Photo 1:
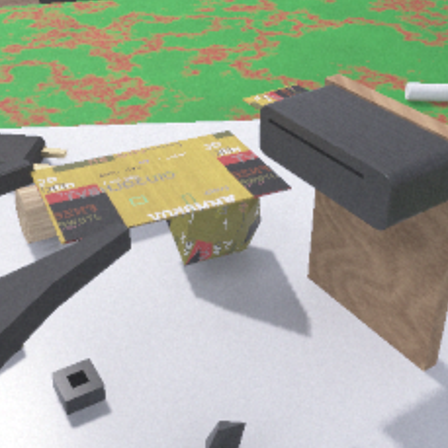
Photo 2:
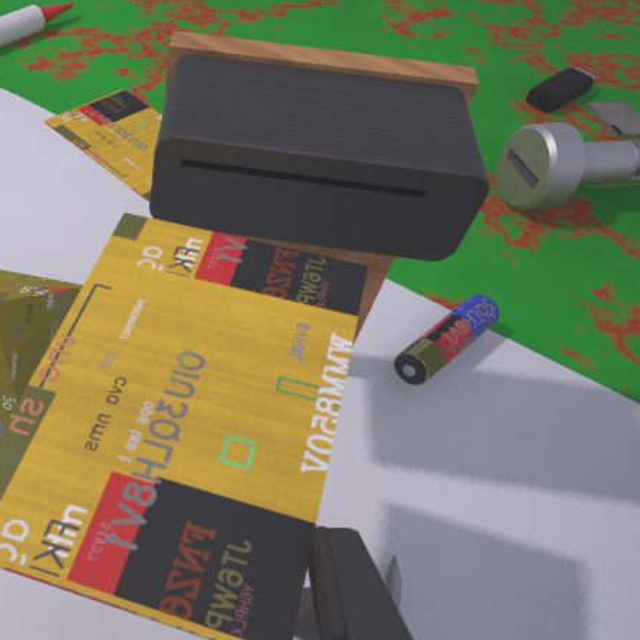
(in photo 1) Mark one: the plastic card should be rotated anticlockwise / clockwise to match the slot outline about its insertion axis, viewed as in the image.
clockwise
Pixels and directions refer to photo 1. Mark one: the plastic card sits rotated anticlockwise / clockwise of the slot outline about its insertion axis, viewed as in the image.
anticlockwise
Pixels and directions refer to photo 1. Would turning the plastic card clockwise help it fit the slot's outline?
Yes.
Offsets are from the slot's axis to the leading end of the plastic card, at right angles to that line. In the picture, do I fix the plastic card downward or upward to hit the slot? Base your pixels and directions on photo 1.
Fix it downward in the picture.
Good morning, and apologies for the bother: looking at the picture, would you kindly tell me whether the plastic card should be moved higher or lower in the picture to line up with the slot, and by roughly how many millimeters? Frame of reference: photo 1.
Lower, by 3.1 mm
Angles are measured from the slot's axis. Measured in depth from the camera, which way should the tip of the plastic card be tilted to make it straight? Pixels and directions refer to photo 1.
Away from the camera
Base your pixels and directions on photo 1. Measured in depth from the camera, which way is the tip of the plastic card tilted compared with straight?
Toward the camera
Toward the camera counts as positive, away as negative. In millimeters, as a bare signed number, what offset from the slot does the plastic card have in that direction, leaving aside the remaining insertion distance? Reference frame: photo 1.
-12.6
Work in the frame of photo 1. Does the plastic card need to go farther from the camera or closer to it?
Closer to the camera, by 12.6 mm.
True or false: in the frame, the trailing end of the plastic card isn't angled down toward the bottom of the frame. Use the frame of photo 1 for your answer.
True
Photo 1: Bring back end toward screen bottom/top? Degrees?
Toward screen bottom, 6°
